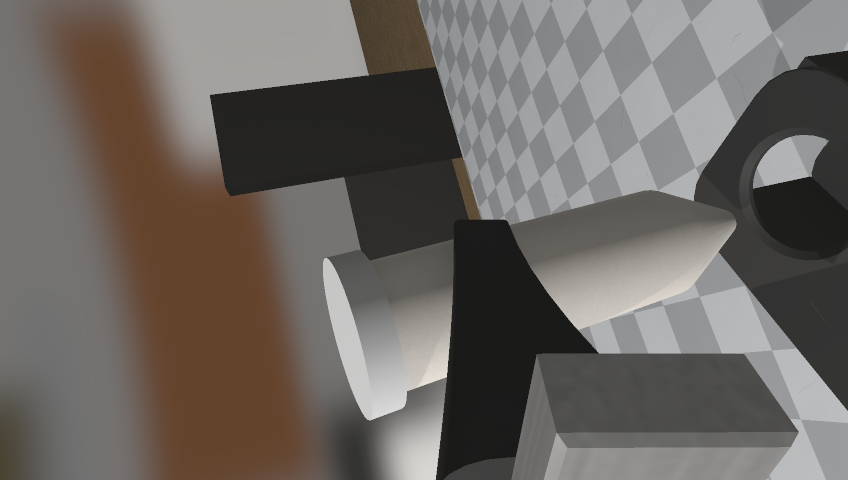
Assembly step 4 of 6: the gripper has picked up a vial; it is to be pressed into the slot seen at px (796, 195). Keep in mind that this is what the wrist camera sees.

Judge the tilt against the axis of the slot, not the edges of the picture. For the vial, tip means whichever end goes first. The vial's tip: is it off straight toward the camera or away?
Away, by 6°.
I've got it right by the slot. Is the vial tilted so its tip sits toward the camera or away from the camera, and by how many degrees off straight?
Tip away from the camera, 6°
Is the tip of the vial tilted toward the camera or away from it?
away
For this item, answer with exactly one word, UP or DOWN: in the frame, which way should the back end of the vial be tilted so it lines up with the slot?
UP
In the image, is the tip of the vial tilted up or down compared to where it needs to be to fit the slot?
up
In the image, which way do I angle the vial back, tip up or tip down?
Tip down
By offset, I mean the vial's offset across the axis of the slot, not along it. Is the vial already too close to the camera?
No
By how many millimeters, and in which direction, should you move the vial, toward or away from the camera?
15.6 mm toward the camera
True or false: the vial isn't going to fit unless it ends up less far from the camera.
True
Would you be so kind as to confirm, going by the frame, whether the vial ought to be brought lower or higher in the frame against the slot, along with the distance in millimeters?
Higher, 2.7 mm
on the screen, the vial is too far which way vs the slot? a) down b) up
a
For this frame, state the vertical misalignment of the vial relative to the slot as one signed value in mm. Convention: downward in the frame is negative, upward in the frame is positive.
-2.7 mm
